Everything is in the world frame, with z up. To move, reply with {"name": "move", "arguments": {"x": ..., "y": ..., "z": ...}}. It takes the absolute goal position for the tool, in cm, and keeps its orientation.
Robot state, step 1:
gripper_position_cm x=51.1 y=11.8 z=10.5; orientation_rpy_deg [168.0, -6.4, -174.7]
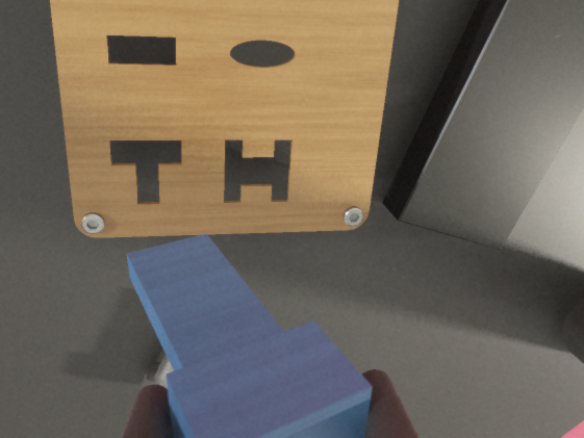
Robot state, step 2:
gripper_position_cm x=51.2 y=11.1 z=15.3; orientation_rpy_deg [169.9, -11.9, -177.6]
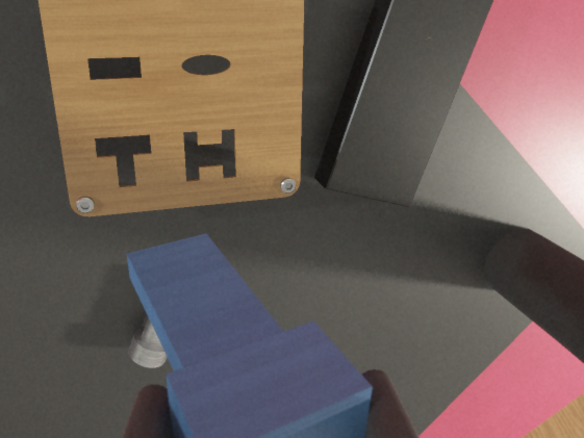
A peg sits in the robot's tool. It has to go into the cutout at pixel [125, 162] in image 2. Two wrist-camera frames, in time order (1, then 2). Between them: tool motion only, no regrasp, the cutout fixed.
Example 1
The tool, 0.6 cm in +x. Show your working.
Now at x=51.2 y=11.1 z=15.3
Move by x=0.6 y=0.0 z=0.0
x: 51.2 + 0.6 = 51.8
y: 11.1 + 0.0 = 11.1
z: 15.3 + 0.0 = 15.3
Answer: {"name": "move", "arguments": {"x": 51.8, "y": 11.1, "z": 15.3}}
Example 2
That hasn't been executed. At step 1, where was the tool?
x=51.1 y=11.8 z=10.5
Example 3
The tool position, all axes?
x=51.2 y=11.1 z=15.3
